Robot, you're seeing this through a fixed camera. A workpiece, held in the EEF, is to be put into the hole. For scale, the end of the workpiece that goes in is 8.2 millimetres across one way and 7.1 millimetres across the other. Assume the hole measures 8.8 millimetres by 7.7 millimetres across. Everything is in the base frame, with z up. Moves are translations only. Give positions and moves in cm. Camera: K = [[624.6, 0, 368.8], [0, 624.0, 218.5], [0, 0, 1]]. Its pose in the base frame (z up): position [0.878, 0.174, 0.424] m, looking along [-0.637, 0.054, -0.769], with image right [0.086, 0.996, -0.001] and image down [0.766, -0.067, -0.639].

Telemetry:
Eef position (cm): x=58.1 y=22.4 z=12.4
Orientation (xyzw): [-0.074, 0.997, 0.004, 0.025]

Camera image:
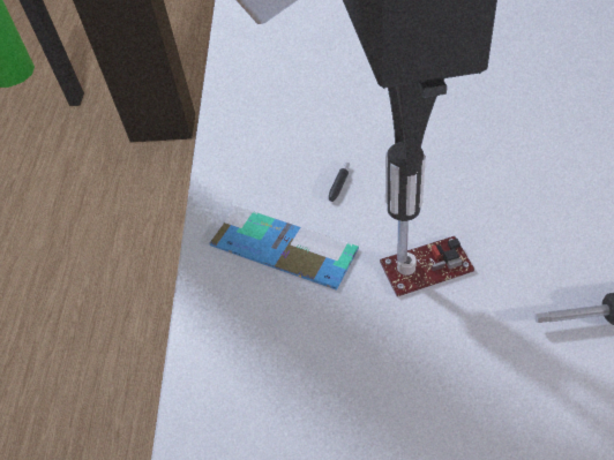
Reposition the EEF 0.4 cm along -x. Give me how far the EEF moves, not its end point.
x=-0.4 y=0.0 z=0.0
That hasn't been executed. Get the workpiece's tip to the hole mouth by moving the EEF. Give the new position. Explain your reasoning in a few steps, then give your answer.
Now at x=58.1 y=22.4 z=12.4
Move by x=-0.1 y=0.4 z=-0.3
x: 58.1 - 0.1 = 58.0
y: 22.4 + 0.4 = 22.8
z: 12.4 - 0.3 = 12.1
Answer: x=58.0 y=22.8 z=12.1
